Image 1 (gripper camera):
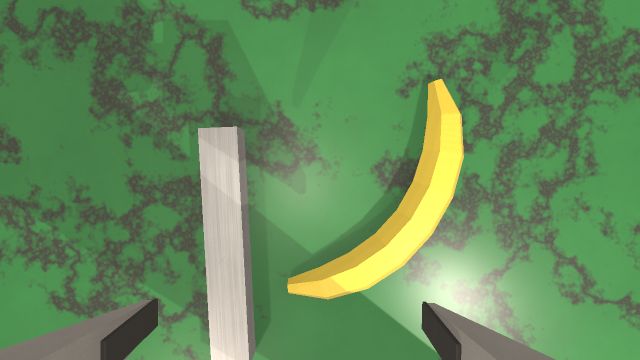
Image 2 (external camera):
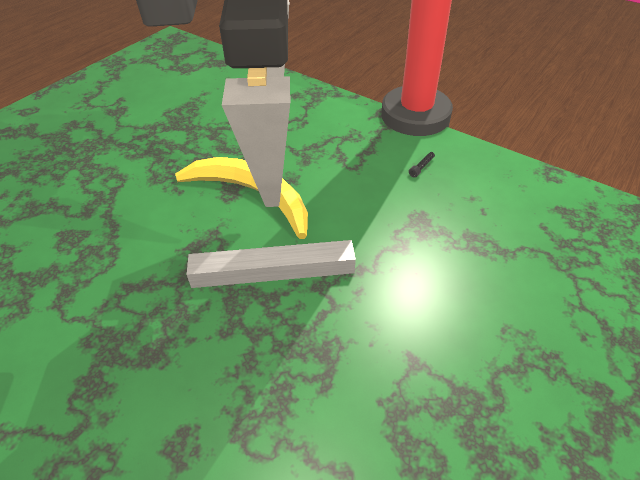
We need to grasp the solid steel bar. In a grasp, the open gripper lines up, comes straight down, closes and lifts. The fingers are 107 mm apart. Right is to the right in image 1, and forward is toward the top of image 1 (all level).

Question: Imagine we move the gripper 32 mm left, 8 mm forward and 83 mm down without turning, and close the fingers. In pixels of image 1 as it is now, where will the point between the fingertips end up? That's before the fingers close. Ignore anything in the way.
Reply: (253, 245)

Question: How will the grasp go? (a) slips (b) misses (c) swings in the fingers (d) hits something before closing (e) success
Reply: e
